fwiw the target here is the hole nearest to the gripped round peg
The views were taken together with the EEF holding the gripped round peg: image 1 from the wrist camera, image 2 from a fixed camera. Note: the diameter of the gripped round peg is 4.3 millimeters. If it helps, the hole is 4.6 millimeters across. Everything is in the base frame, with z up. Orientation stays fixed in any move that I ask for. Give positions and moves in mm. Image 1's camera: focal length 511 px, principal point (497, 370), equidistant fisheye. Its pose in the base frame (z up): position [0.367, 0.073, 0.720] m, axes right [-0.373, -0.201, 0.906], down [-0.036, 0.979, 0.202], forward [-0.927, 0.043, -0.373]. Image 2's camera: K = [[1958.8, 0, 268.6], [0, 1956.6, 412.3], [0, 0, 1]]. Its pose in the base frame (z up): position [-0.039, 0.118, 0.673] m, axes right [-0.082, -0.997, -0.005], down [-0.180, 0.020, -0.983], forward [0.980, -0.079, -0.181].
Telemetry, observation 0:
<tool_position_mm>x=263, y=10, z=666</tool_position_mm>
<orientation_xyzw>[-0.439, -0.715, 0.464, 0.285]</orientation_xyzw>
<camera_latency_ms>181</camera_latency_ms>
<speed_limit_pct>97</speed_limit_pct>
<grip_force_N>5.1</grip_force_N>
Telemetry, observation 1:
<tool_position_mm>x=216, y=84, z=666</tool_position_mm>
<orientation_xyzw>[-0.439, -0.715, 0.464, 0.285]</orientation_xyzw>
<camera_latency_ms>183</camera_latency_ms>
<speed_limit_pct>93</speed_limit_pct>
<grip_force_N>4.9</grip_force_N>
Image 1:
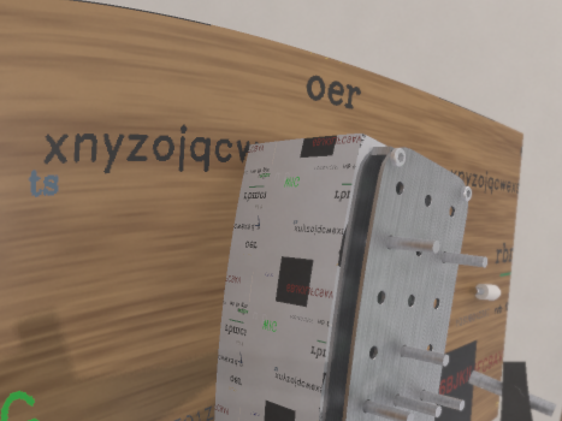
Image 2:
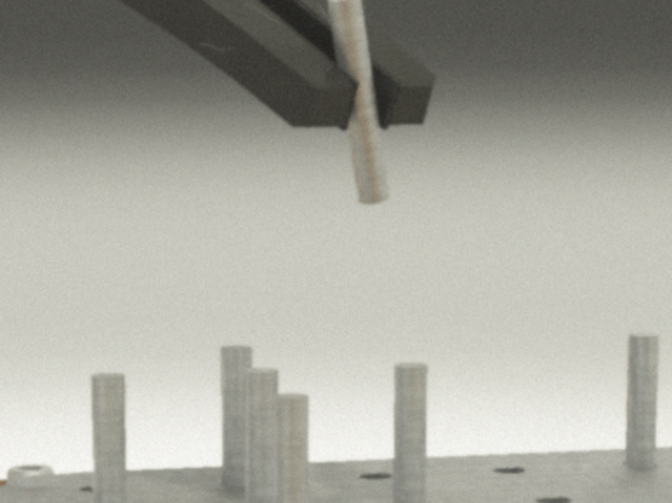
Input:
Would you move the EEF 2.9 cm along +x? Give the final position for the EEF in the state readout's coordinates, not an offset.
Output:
x=245, y=84, z=666

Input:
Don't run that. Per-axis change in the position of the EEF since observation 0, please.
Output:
x=-47, y=74, z=0

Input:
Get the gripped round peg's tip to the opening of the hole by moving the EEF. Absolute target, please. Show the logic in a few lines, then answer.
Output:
Now at x=216, y=84, z=666
Move by x=0, y=0, z=-38
x: 216 + 0 = 216
y: 84 + 0 = 84
z: 666 - 38 = 628
Answer: x=216, y=84, z=628
